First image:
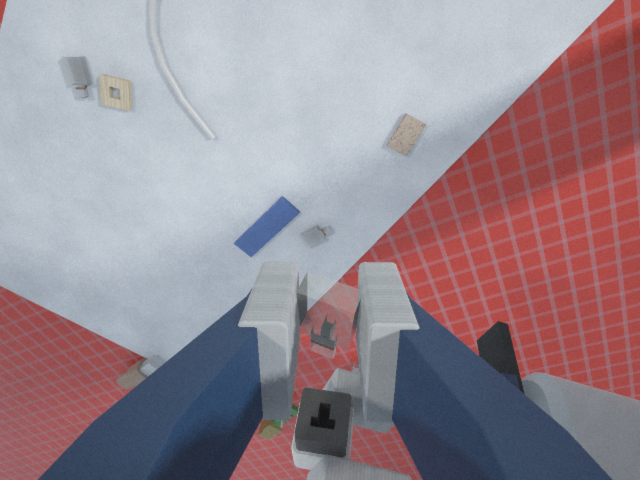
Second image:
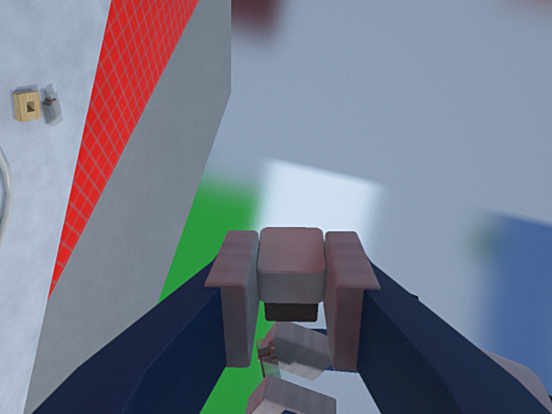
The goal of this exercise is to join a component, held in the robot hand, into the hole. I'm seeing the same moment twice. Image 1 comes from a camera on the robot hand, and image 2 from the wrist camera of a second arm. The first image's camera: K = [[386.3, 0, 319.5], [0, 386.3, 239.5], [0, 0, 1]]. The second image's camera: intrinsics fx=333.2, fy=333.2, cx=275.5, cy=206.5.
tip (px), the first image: (325, 345)
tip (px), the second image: (264, 340)

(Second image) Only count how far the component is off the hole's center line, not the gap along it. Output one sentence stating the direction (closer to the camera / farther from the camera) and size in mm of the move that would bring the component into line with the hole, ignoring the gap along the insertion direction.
Move it 1.5 mm closer to the camera.
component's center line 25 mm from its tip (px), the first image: (329, 301)
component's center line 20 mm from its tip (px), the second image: (271, 370)

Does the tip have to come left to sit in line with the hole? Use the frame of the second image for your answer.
no

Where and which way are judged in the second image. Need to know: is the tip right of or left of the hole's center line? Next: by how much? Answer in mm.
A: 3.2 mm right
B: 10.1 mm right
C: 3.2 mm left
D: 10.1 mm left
D
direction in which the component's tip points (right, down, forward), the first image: [-0.02, 0.64, 0.77]
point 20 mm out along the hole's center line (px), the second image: (291, 335)

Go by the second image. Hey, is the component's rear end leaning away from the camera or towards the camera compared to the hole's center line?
towards

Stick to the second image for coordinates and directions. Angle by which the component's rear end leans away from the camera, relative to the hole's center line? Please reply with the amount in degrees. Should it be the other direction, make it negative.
-3

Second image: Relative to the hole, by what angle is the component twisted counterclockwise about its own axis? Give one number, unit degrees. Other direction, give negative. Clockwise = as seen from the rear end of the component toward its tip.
-14
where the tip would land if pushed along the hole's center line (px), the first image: (325, 384)
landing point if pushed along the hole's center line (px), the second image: (260, 297)
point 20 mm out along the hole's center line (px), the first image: (323, 386)
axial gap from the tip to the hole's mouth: 25.4 mm

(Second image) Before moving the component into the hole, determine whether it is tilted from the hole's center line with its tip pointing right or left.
left

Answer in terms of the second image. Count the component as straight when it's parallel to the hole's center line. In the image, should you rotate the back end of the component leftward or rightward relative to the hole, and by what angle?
Leftward, 6°
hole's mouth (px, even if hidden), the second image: (291, 300)
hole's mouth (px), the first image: (323, 415)

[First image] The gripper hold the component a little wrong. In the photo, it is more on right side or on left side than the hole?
Right side
